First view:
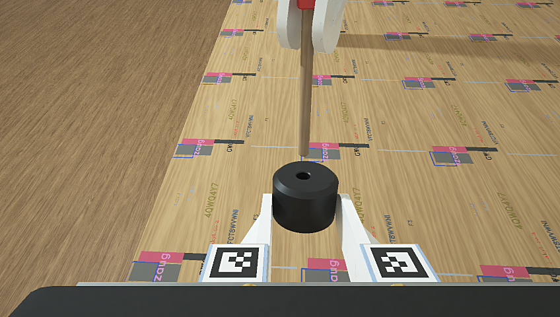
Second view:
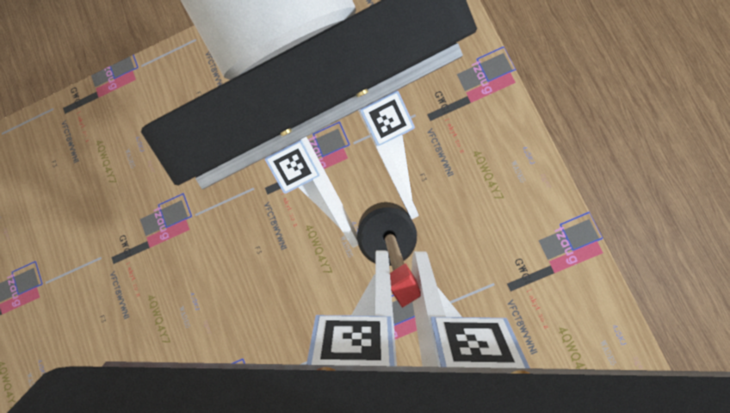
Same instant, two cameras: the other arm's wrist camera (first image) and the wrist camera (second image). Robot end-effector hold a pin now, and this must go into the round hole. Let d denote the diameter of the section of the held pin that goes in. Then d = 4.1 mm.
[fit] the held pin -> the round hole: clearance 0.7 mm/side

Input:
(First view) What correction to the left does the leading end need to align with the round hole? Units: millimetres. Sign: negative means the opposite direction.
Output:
0

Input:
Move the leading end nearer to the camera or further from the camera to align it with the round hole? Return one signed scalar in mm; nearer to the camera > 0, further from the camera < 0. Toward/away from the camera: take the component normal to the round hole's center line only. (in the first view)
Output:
-1

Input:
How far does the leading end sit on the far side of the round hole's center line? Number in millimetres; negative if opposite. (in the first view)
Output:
-1

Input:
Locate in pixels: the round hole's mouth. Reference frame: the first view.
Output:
[303, 175]

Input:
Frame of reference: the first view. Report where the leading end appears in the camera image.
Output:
[303, 154]

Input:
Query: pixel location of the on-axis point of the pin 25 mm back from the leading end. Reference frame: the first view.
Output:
[305, 89]

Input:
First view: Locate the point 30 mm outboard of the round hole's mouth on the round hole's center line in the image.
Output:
[307, 102]

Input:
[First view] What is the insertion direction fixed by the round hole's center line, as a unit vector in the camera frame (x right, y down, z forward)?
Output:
[-0.01, 0.87, 0.50]

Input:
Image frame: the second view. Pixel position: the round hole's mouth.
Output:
[389, 237]

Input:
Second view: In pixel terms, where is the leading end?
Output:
[390, 239]

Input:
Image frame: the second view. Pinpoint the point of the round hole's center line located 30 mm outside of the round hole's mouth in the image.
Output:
[393, 255]

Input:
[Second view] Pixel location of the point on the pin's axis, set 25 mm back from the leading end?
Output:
[395, 255]

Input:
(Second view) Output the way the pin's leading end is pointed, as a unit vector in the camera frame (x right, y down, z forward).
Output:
[-0.01, -0.15, 0.99]

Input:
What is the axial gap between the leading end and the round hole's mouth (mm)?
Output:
10

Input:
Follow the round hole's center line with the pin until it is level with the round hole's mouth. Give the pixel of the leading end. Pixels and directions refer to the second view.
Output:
[389, 233]

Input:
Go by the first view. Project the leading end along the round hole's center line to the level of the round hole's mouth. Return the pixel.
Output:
[302, 177]
